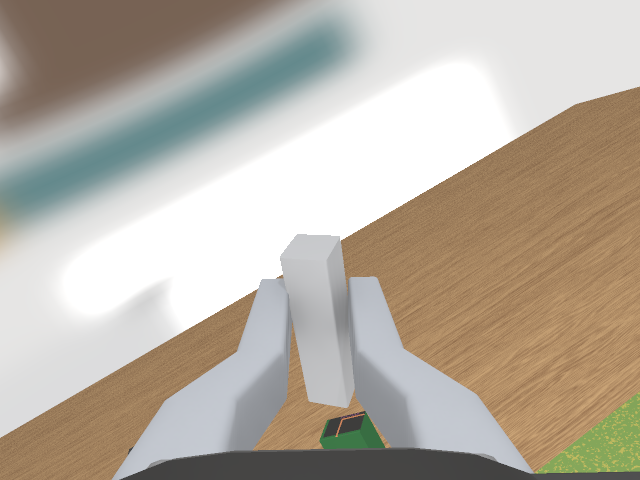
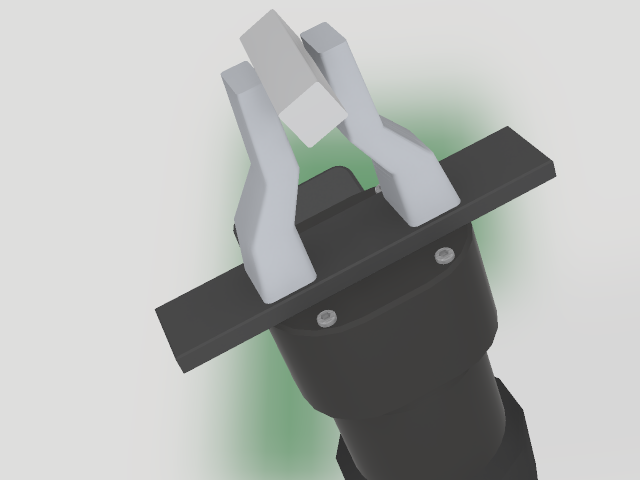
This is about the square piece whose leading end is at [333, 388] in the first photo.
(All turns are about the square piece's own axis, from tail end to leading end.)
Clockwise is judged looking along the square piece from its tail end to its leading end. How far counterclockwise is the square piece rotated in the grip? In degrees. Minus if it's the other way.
-20
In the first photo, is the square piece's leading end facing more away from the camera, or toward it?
away
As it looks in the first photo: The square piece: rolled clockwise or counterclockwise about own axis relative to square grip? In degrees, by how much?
20 degrees clockwise
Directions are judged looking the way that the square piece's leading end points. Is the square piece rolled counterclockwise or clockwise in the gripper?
clockwise
